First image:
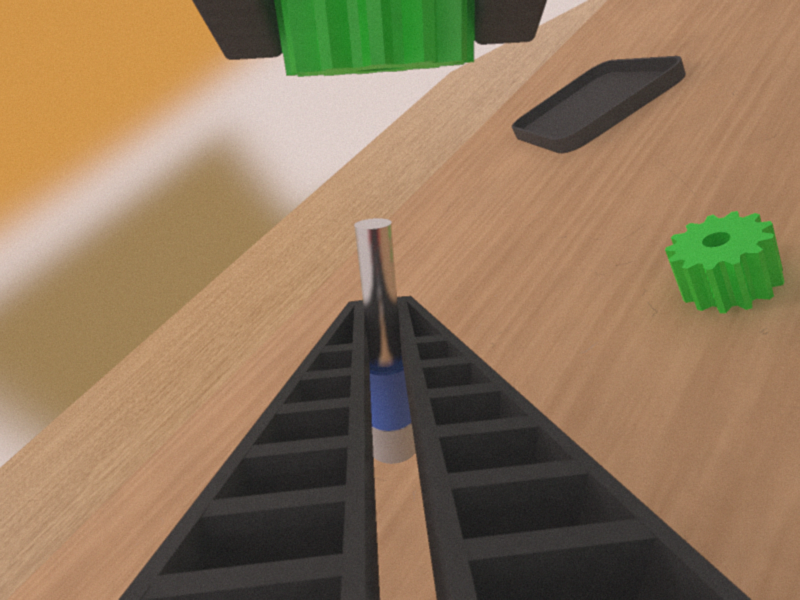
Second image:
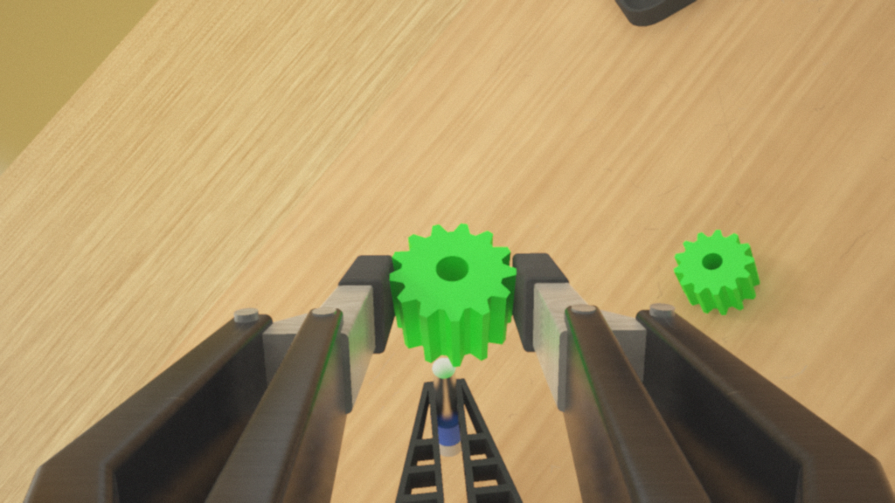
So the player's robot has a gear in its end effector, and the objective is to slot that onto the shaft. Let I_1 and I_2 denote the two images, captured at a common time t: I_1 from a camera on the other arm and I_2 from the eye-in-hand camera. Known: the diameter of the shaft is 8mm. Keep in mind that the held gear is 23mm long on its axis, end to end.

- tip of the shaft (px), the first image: (372, 223)
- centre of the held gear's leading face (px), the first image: (380, 69)
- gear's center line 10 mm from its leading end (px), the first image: (375, 6)
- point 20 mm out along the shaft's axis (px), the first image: (363, 123)
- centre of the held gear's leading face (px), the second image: (453, 316)
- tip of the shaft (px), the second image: (443, 368)
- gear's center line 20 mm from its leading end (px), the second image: (452, 275)
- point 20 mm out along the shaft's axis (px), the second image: (441, 336)
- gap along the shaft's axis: 29.2 mm
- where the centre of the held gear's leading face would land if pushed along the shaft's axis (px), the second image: (455, 365)
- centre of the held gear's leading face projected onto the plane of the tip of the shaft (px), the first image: (391, 221)

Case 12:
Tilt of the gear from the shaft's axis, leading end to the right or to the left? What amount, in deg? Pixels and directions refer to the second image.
0°

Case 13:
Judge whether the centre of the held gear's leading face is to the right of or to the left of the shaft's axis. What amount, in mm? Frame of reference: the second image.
right, 4.1 mm

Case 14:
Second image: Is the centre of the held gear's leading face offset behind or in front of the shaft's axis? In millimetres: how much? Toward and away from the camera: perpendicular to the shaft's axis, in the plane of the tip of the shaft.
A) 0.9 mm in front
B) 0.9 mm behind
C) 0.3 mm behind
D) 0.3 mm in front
B
